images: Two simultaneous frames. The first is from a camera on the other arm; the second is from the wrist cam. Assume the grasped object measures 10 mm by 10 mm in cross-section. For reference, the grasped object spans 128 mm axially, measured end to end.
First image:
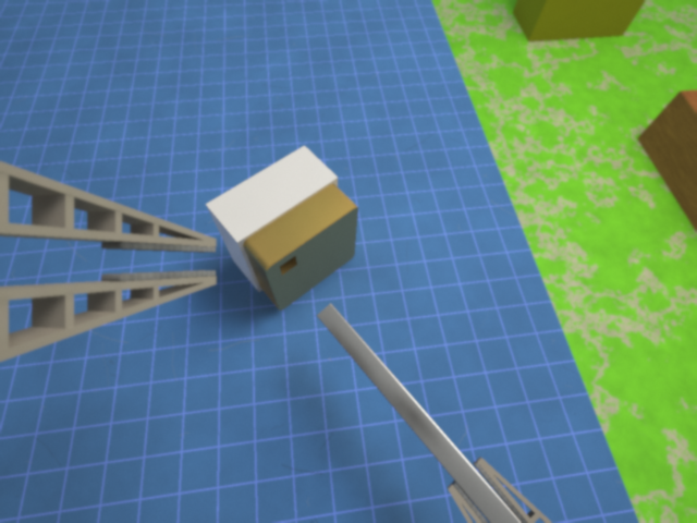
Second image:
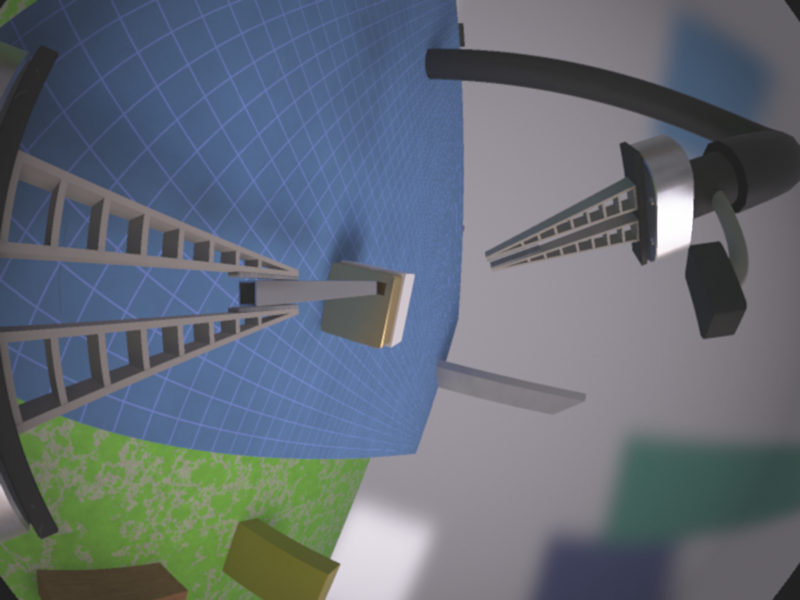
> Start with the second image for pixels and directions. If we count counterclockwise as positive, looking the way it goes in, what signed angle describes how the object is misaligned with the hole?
12°

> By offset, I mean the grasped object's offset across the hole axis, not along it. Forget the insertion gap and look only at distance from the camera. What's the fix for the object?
Move it away from the camera.

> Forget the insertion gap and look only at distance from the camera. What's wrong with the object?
Too close to the camera.
